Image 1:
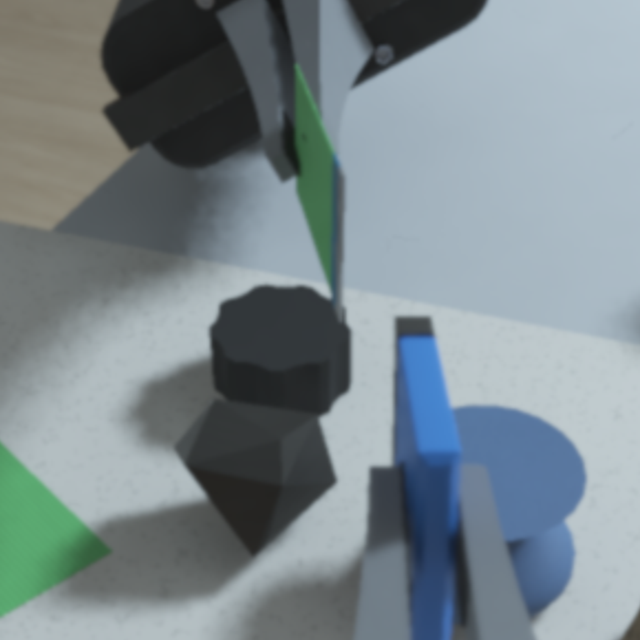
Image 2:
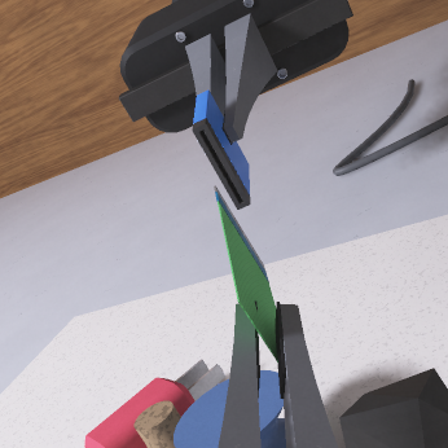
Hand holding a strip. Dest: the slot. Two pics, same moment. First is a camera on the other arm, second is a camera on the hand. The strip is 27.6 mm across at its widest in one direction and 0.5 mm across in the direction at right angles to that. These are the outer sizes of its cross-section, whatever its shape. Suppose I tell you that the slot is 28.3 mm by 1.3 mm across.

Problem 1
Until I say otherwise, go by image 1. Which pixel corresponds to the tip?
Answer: x=342, y=251

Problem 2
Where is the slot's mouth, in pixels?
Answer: x=410, y=416

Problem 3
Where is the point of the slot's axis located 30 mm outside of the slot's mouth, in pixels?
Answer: x=393, y=315

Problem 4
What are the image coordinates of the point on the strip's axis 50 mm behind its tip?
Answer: x=302, y=145

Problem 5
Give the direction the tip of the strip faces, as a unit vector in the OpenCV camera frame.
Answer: [0.21, 0.56, -0.80]

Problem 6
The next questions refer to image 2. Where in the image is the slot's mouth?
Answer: x=222, y=168

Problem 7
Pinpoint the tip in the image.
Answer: x=239, y=227

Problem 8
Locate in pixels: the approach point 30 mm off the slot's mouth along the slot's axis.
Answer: x=220, y=211

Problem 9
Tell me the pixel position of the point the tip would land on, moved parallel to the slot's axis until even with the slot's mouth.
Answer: x=239, y=153

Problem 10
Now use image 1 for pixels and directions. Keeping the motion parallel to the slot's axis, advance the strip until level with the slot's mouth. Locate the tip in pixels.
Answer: x=357, y=404

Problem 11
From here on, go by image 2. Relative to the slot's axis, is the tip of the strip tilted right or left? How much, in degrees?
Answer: left, 6°

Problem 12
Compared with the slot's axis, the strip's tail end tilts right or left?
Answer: right

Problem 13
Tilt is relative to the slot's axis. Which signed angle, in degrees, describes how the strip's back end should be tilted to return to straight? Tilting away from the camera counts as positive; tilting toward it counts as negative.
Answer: +4°

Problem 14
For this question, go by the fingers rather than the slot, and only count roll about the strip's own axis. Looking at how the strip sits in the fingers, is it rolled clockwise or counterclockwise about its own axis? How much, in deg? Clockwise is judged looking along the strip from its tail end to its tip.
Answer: counterclockwise, 30°

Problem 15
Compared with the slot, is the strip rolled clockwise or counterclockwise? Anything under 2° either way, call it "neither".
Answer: neither

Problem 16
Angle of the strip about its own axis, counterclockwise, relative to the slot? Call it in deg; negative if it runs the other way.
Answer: 1

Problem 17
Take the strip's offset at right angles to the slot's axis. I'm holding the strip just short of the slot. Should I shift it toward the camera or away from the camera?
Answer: I should shift it away from the camera.

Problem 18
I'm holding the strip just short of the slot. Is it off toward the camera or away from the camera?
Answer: It's off toward the camera.

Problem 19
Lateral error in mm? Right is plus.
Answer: 5.4 mm

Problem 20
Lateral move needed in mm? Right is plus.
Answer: -5.4 mm

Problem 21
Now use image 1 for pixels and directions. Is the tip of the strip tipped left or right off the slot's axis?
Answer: right

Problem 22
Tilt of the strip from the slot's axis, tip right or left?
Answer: right
